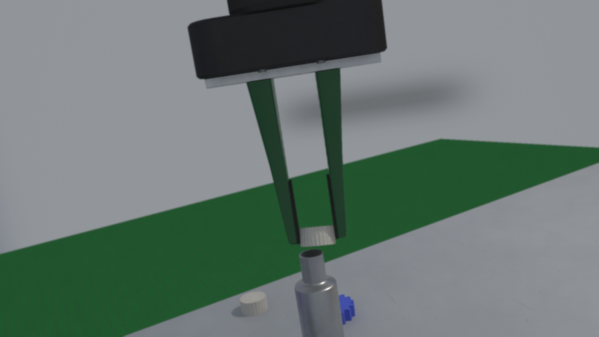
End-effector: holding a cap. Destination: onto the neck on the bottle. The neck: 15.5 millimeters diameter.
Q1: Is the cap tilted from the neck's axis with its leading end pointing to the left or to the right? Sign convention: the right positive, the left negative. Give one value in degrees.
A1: -3.2

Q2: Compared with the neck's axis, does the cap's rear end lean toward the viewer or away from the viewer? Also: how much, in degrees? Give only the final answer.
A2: away, 18.0 degrees

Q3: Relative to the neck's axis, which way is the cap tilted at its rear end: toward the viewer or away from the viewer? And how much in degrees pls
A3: away, 18.0 degrees

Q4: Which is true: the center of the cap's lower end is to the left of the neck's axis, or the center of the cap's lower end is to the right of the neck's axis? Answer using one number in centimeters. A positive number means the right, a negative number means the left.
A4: 0.6

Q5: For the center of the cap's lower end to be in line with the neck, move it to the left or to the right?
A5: left
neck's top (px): [310, 253]
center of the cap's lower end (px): [318, 245]
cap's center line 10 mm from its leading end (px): [316, 229]
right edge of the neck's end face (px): [322, 251]
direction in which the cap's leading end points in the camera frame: [0.09, 0.99, -0.13]
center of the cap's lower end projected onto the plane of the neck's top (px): [319, 250]
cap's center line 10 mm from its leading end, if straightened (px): [316, 230]
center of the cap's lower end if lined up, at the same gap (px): [309, 247]
